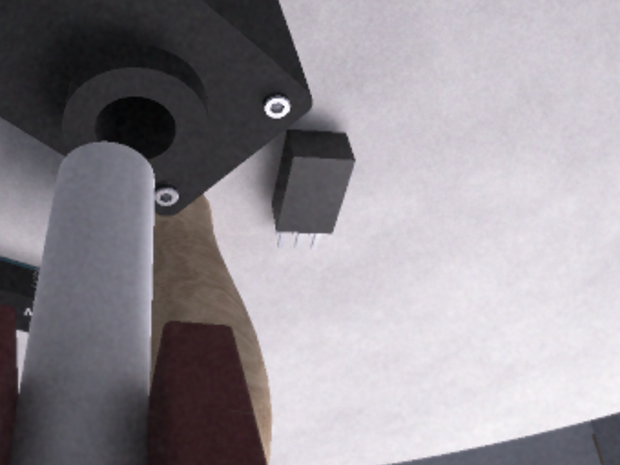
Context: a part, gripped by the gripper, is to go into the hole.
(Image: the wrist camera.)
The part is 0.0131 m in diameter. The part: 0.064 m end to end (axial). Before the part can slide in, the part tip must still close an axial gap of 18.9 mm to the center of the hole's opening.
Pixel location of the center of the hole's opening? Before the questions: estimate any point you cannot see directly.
[135, 129]
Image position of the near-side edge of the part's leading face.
[108, 141]
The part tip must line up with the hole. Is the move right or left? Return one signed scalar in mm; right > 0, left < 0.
4
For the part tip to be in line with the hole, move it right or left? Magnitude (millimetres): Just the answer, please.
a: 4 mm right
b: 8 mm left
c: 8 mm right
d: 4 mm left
a
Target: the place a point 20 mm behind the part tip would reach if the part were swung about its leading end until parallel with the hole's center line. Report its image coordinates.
[95, 298]
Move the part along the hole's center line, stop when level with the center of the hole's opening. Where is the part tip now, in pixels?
[114, 100]
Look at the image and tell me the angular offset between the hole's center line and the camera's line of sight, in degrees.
37
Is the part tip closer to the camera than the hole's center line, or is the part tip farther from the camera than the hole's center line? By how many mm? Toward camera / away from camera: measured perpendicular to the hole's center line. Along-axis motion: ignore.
6 mm closer
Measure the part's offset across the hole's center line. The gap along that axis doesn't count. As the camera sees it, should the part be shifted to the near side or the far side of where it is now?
the far side
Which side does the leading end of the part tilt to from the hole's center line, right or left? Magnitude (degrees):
0°
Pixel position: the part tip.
[106, 180]
